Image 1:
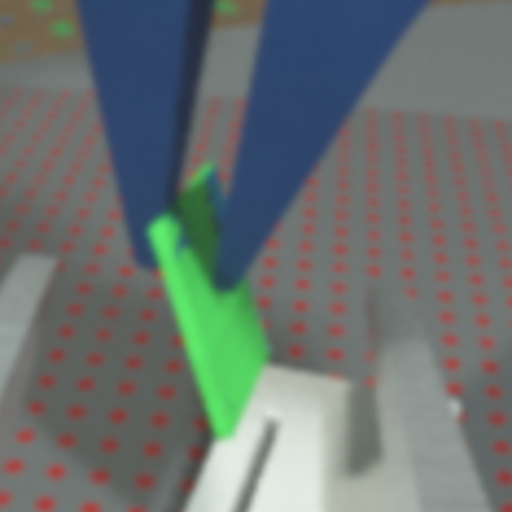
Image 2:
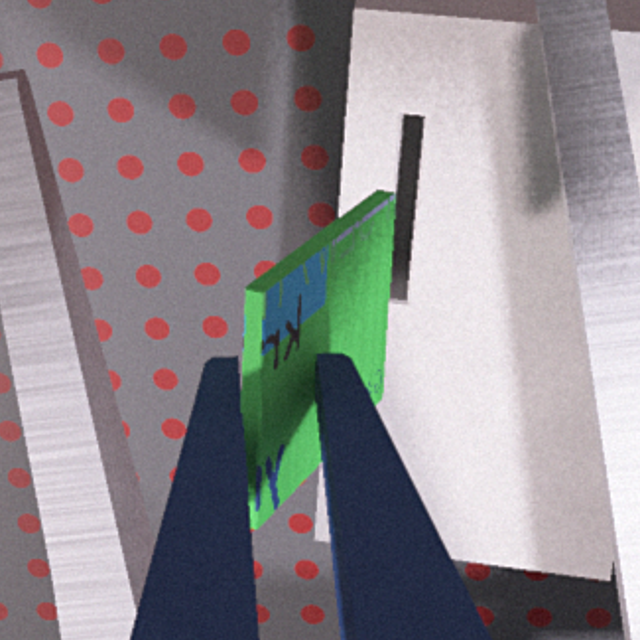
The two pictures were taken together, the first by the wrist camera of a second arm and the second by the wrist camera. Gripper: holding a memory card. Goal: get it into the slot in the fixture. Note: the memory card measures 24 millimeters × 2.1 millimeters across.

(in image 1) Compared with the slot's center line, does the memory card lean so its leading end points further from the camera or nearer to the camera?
Nearer
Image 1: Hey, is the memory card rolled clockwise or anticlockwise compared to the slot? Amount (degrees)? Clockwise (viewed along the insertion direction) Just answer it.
3° anticlockwise
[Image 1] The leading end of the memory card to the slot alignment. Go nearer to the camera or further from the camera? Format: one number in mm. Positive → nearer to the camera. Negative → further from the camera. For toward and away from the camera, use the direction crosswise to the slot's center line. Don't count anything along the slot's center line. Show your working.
Image 1: leading end at (246, 395), slot at (257, 464)
Image 2: leading end at (381, 294), slot at (404, 211)
Let g be the gap along the axis, d the offset away from image 1's camera, and s the offset to the right in image 1
s ≈ -2.1 mm
In image 1 it looks 10.1 mm out along the axis: 0.71 g + 0.71 d + 0.01 s = 10.1
In image 2 it looks 9.3 mm out along the axis: 0.45 g - 0.86 d - 0.22 s = 9.3
Solving: g = 16.1 mm, d = -1.8 mm
So: -1.8
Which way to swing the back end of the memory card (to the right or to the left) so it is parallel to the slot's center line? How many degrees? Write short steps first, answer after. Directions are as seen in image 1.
Leading end at (246, 395)
30 mm back along its center line: (189, 207)
If it were straight, that would be at (252, 219)
The difference has a component of 65.3 px to the left
At about 7.57 px/mm, that's 65.3 / 7.57 = 8.6 mm
Its back end leans asin(8.6 / 30) = 17° that way, so its leading end points to the right
So: 17° right
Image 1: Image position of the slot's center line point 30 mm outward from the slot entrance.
(264, 312)
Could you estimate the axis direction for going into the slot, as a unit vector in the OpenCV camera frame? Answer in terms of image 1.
[-0.04, 0.80, 0.60]
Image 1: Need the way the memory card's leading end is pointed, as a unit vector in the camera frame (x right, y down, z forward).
[0.25, 0.88, 0.42]
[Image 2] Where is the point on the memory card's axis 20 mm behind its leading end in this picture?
(304, 362)
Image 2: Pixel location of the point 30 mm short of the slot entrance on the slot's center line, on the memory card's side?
(389, 345)
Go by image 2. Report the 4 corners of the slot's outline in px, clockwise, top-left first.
(402, 114), (425, 116), (406, 302), (385, 300)
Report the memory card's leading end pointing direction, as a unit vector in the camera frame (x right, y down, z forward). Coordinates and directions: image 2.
[0.48, -0.24, 0.84]
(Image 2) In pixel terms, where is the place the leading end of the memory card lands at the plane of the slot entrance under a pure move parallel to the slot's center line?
(389, 226)
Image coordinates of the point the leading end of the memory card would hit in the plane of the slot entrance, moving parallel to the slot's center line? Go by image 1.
(243, 472)
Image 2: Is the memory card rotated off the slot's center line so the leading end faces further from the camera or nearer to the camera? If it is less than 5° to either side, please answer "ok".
Further
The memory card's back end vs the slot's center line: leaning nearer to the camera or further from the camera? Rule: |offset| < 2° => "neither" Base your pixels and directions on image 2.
Nearer
